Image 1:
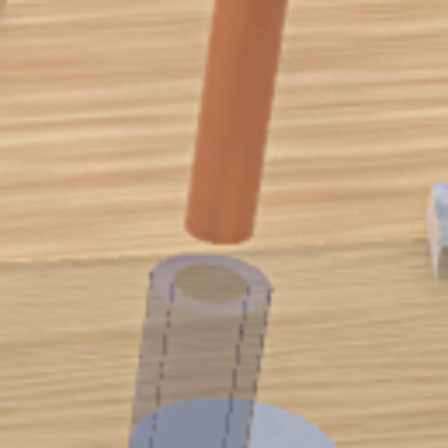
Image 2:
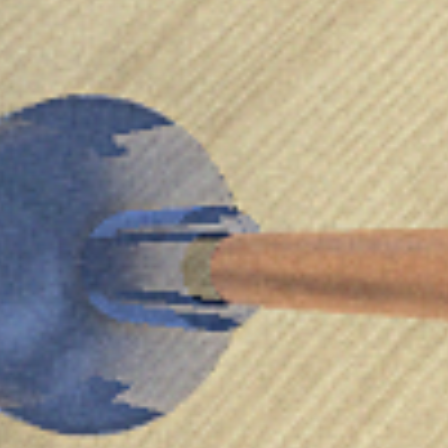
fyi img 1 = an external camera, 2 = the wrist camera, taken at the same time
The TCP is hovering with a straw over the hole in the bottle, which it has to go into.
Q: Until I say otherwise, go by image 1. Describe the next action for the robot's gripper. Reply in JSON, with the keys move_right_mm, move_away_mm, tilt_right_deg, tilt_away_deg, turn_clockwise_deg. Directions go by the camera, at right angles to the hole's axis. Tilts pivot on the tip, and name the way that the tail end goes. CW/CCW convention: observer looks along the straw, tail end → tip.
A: {"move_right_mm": 0.0, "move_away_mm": 0.0, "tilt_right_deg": 0, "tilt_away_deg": 0, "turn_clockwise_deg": 0}
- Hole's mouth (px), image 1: [210, 283]
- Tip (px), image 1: [218, 227]
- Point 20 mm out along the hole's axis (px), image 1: [231, 135]
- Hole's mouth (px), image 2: [217, 268]
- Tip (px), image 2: [242, 269]
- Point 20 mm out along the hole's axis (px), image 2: [288, 270]
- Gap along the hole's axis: 8 mm
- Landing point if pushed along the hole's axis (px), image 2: [217, 268]
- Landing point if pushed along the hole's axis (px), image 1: [210, 283]
